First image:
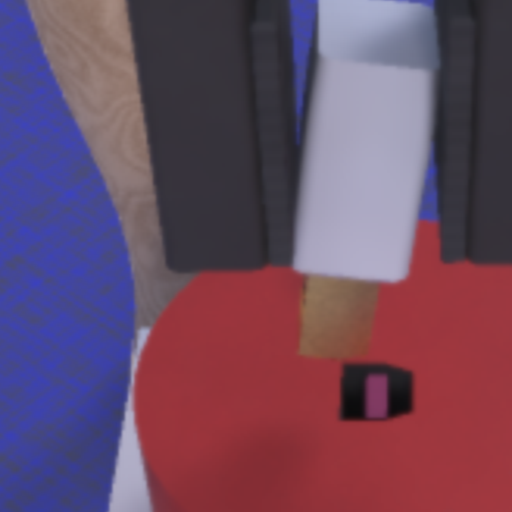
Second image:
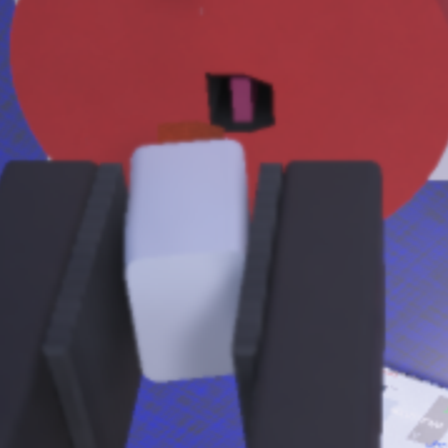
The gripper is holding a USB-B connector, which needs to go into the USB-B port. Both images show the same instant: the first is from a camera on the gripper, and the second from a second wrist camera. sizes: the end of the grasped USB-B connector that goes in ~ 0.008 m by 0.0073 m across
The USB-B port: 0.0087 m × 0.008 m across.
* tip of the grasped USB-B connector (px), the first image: (332, 337)
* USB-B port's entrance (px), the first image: (376, 391)
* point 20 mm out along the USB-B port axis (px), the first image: (374, 254)
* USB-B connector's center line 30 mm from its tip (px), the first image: (372, 74)
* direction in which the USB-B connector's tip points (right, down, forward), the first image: [-0.12, 0.76, 0.64]
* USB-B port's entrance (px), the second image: (241, 104)
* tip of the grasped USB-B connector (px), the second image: (194, 151)
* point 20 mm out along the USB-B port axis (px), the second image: (221, 210)
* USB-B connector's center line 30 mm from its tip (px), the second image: (194, 292)
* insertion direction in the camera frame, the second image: [0.00, -0.68, 0.74]
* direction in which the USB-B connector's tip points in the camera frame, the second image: [-0.15, -0.53, 0.83]
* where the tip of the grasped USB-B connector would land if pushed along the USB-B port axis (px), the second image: (204, 106)
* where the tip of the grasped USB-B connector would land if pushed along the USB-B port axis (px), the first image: (335, 395)

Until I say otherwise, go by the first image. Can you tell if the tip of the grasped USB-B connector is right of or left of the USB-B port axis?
left

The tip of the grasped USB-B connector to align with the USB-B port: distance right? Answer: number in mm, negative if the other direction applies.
4.6

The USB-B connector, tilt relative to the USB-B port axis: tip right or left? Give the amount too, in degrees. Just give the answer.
left, 9 deg

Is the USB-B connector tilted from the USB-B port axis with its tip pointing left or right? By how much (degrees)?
left, 9 deg

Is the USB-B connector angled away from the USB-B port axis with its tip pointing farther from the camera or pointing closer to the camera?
closer

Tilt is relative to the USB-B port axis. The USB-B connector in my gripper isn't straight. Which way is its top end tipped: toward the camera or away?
Away from the camera.

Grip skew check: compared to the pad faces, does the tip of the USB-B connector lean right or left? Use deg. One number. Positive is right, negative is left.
-9
